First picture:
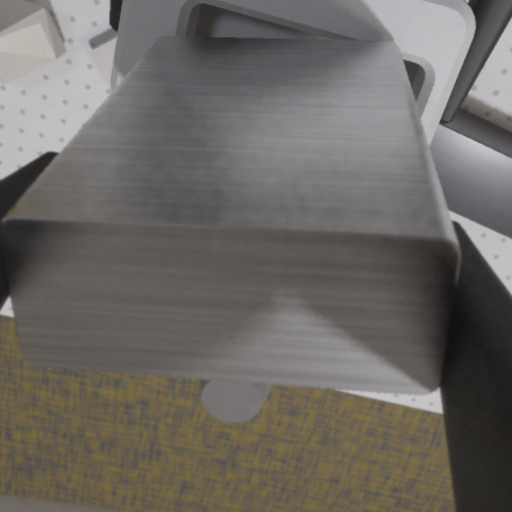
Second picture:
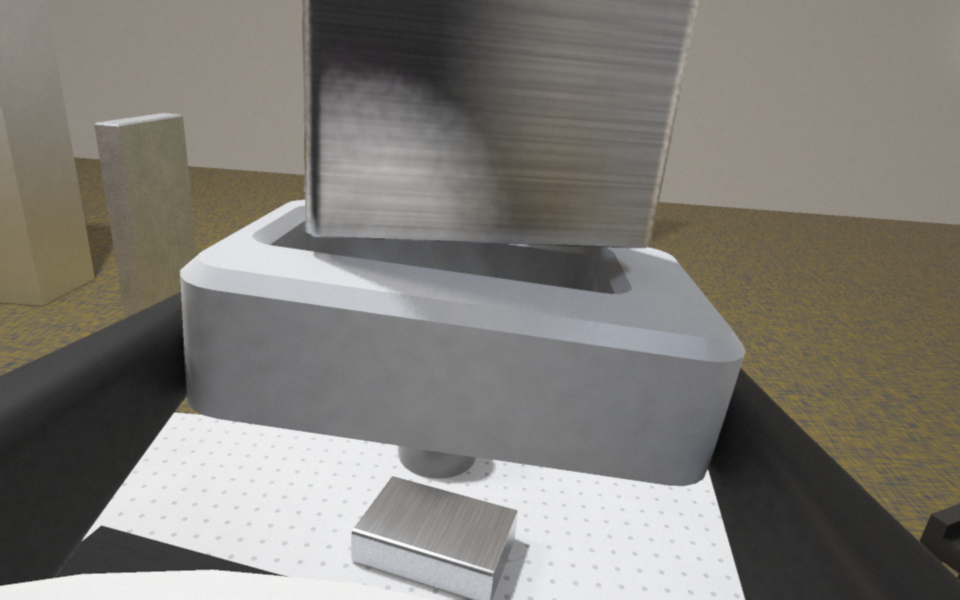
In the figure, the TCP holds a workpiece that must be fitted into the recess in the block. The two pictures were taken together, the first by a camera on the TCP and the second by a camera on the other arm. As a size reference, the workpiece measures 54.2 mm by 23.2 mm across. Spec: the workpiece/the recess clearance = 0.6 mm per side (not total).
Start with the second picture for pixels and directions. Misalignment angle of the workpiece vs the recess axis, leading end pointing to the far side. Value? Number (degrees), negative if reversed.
0

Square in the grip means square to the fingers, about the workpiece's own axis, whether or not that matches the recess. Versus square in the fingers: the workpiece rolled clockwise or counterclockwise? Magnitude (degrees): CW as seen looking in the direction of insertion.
8° counterclockwise

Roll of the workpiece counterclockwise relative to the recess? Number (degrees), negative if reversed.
14

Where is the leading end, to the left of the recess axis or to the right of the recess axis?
right

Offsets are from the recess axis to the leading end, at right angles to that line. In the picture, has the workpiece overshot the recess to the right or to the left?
It has overshot to the right.

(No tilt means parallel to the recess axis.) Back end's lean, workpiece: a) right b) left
b

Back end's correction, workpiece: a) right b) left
a

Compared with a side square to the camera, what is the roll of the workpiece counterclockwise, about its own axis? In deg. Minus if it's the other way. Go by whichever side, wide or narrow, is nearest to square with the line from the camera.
11

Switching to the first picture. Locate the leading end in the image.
[274, 88]

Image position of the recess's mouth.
[295, 85]

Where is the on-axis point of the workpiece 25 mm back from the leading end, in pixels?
[264, 130]

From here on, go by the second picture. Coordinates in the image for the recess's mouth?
[448, 243]

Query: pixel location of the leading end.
[476, 224]

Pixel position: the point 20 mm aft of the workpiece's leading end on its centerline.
[487, 99]

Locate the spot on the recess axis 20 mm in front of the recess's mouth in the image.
[462, 122]

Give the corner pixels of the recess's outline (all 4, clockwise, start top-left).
[258, 239], [311, 205], [601, 247], [621, 291]

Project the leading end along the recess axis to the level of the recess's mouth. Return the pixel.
[474, 246]

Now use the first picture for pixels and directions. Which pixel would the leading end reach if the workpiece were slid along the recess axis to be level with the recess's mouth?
[276, 83]

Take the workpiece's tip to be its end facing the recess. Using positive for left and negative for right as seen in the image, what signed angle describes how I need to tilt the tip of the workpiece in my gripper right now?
-2°

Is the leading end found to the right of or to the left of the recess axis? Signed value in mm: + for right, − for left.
-4.3

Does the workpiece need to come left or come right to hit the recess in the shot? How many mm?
Right, 4.3 mm
